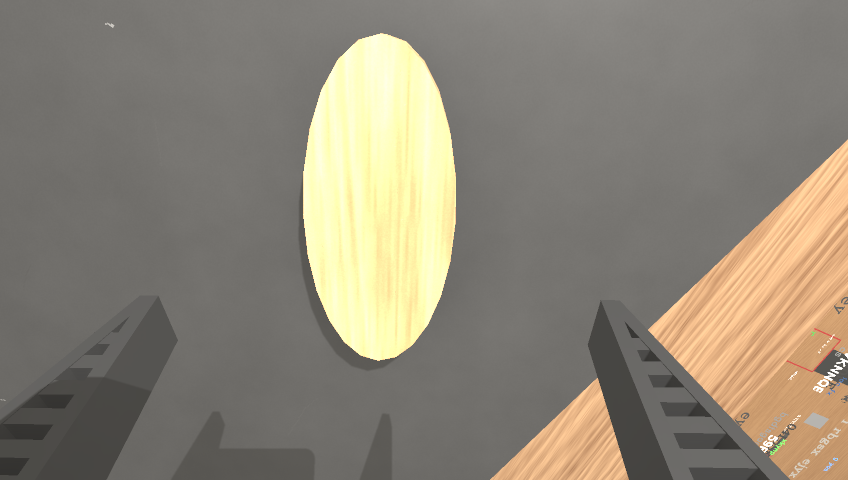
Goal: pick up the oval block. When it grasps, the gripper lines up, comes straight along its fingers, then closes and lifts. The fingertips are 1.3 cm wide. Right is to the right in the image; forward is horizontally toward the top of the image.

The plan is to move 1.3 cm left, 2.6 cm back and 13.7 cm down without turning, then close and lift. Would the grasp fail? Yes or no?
No

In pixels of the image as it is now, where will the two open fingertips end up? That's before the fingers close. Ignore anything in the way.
[292, 215] and [472, 217]

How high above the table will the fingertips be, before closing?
1.8 cm

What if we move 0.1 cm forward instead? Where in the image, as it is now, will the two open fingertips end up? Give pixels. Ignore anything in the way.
[167, 314] and [594, 318]

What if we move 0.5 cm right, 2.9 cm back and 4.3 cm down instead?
[272, 329] and [556, 332]

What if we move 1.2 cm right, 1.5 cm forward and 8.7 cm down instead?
[313, 152] and [558, 154]
